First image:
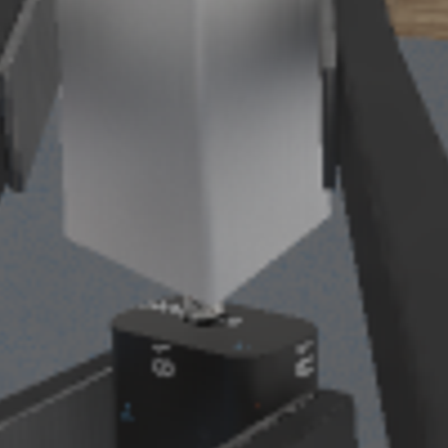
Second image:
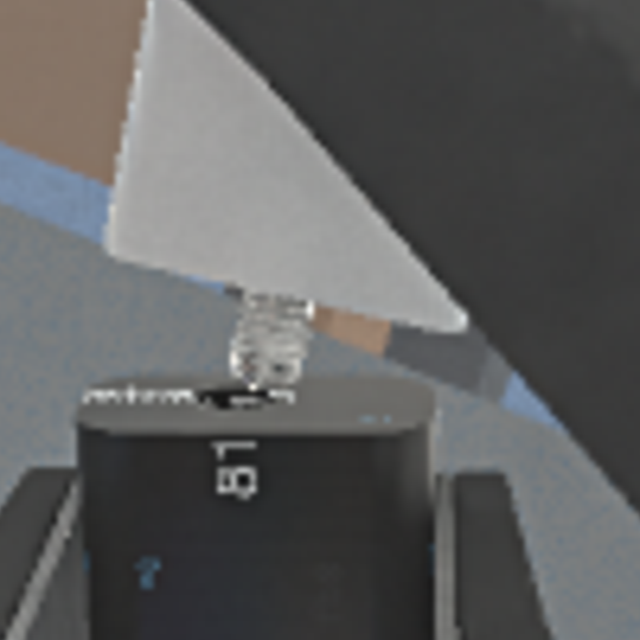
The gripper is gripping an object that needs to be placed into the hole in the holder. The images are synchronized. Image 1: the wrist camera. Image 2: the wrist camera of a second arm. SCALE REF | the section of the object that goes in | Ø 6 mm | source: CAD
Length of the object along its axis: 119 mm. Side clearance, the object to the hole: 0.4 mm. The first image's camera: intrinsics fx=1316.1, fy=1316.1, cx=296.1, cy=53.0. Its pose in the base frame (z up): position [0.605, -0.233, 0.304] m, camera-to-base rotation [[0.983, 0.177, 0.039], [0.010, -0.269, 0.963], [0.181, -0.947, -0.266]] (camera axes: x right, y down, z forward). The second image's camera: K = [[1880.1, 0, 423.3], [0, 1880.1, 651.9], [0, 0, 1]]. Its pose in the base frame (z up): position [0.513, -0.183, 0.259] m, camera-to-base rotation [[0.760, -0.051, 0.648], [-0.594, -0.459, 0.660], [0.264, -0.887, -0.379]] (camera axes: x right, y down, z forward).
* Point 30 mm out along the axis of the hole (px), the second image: (222, 31)
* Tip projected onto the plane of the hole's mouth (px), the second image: (264, 410)
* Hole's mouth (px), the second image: (234, 397)

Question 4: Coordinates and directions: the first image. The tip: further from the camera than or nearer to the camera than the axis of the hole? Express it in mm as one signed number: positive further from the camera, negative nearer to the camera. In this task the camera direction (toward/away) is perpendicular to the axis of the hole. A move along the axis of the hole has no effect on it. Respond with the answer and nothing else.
-4.8

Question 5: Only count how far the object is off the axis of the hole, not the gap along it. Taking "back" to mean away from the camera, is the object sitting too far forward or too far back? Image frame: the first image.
too far forward
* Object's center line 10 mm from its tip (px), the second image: (286, 266)
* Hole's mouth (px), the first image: (207, 319)
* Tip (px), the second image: (263, 371)
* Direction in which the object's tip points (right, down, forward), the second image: [-0.23, 0.75, 0.62]
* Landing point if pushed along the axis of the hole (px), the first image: (204, 329)
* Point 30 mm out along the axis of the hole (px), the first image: (201, 118)
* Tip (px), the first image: (204, 307)
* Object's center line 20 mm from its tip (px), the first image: (198, 190)
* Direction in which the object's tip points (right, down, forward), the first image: [0.01, 0.89, 0.46]

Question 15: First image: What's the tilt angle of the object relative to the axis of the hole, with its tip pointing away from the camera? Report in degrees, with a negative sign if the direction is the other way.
+21

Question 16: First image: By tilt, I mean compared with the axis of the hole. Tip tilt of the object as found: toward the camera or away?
As found, the tip is tilted 21° away from the camera.

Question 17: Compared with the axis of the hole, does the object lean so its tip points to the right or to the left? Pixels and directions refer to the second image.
Left
